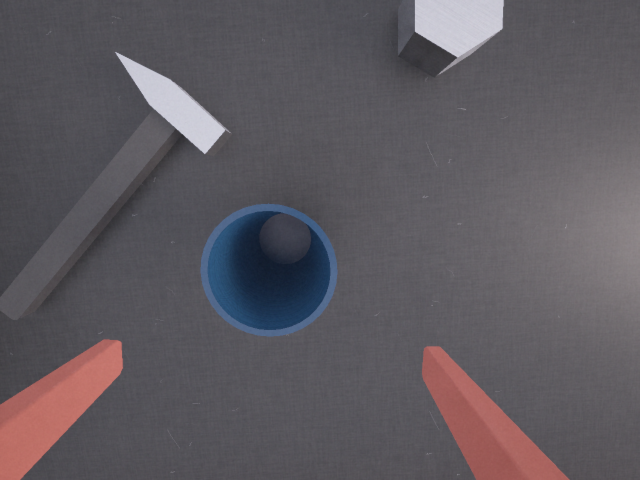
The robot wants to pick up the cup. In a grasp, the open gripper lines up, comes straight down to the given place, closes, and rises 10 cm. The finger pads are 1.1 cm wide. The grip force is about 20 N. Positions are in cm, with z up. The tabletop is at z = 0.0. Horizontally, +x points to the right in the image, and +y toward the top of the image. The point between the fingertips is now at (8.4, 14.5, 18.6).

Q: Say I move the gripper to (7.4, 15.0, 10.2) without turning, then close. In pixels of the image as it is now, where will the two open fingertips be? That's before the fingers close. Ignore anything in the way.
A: (187, 271) and (358, 275)

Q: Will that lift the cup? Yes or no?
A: Yes

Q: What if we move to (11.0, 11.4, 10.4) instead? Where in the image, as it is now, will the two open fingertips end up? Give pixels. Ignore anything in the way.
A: (255, 335) and (421, 339)

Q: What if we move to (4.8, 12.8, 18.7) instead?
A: (8, 409) and (307, 414)

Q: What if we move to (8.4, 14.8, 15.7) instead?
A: (162, 311) and (399, 317)

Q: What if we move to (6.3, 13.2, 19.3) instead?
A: (37, 411) and (356, 416)
